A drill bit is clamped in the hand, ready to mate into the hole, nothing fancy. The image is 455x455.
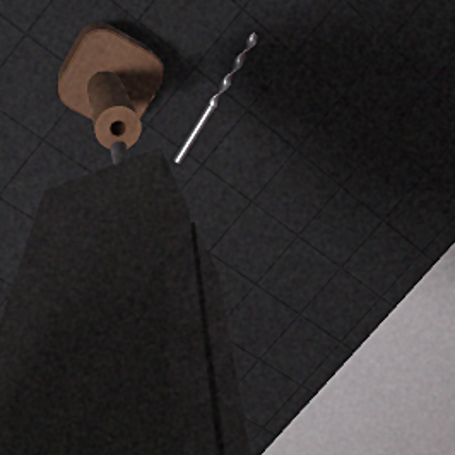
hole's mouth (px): [118, 128]
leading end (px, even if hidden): [119, 148]
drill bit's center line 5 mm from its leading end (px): [121, 156]
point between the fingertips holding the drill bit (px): [135, 232]
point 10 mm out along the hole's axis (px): [121, 139]
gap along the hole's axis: 25 mm
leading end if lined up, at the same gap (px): [128, 158]
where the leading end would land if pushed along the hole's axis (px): [110, 119]
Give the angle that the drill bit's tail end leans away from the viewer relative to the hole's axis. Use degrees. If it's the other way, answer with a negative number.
+3.3
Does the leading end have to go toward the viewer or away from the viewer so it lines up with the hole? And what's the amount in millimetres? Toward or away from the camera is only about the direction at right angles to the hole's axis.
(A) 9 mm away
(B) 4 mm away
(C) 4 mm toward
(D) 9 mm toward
B
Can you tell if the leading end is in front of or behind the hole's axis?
in front
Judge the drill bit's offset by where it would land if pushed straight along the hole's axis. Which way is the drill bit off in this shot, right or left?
It's off to the left.
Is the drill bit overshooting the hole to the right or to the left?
left
